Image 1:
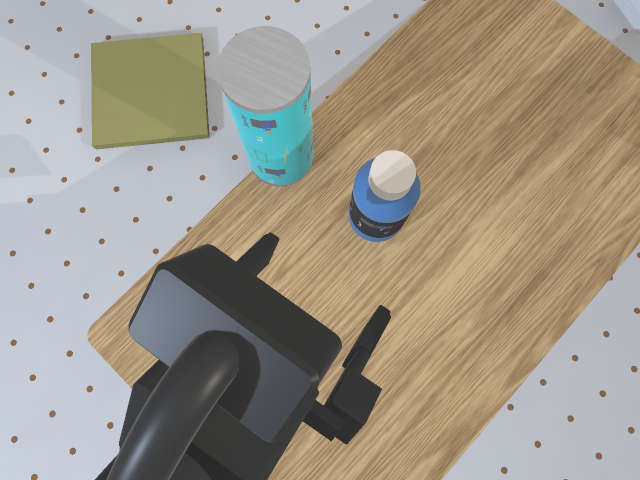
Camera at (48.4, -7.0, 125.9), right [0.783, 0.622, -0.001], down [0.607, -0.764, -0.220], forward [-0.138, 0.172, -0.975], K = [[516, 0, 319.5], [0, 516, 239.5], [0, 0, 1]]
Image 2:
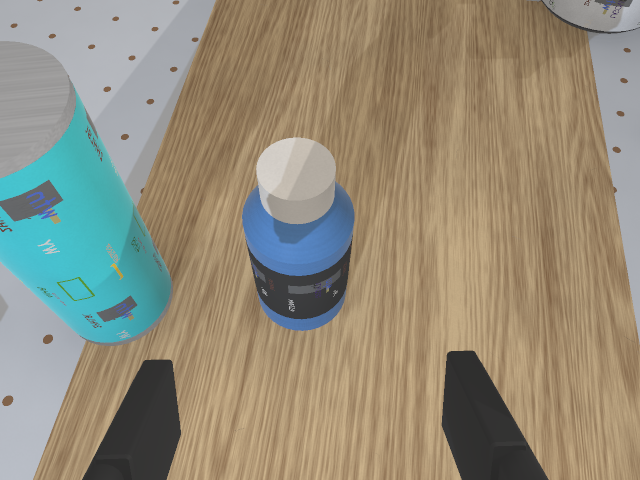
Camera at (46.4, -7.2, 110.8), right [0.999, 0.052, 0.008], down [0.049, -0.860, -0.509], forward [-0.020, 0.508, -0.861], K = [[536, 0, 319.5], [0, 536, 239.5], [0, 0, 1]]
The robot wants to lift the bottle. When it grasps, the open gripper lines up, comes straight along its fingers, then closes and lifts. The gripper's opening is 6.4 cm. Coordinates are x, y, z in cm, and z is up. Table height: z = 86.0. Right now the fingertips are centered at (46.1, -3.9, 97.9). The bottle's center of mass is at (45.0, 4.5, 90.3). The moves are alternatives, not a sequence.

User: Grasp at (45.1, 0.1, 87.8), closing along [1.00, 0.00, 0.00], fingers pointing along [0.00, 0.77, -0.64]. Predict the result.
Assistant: The fingers miss it, and close on air.

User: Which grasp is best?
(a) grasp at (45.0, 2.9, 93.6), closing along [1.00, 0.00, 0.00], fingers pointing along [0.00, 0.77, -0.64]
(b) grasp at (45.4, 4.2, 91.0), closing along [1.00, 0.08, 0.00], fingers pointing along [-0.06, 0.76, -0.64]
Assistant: (b)

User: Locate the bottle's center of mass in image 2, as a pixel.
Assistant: (300, 247)

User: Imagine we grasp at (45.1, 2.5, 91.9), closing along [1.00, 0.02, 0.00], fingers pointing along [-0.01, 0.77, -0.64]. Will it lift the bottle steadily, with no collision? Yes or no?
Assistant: No

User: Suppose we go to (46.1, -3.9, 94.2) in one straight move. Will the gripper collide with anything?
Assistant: No

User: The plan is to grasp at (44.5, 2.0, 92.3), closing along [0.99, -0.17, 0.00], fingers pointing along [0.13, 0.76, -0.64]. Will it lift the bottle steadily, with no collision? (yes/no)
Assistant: no

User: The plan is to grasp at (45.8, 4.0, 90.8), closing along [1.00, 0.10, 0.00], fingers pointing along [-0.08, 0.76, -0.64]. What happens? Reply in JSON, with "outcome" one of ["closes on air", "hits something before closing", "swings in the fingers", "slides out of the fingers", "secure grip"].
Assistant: {"outcome": "secure grip"}

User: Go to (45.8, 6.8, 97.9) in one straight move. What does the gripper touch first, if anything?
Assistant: Nothing

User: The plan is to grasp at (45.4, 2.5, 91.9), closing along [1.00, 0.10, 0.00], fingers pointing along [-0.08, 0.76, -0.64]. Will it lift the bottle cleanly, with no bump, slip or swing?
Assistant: No.

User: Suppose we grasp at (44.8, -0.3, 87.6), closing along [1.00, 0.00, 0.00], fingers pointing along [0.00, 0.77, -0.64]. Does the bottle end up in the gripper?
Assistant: No

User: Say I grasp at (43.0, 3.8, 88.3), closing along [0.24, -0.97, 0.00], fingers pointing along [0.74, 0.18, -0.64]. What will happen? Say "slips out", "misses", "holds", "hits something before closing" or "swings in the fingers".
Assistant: hits something before closing

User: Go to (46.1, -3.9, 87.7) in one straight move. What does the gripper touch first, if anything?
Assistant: Nothing

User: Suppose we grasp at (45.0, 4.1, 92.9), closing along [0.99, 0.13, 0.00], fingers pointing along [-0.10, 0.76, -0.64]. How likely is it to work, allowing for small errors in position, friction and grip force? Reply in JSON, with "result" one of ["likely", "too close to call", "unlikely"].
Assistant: {"result": "too close to call"}
